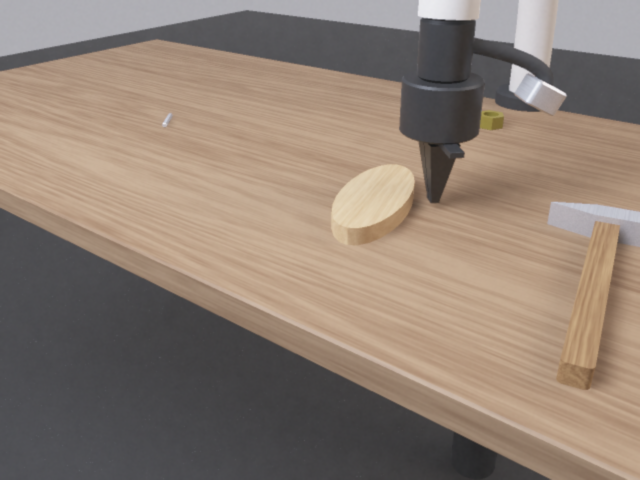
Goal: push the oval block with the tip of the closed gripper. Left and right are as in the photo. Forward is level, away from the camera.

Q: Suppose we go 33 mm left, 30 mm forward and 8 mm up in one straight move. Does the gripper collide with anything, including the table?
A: Yes.
